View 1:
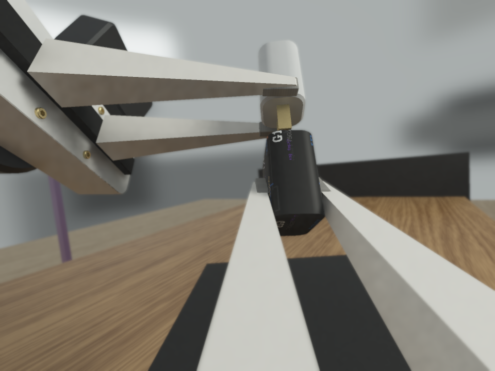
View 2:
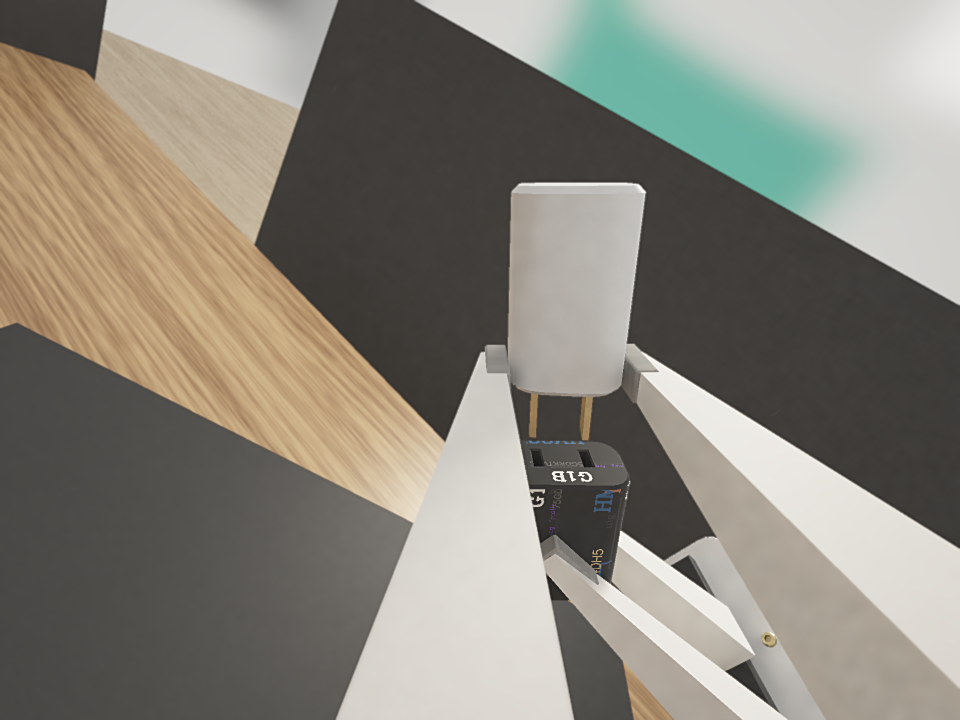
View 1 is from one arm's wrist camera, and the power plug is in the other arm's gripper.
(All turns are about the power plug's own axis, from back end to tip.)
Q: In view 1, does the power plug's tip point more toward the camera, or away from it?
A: Toward
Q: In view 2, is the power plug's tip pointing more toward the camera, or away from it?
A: Away
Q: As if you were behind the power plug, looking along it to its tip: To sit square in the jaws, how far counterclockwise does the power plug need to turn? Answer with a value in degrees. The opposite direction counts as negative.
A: 7
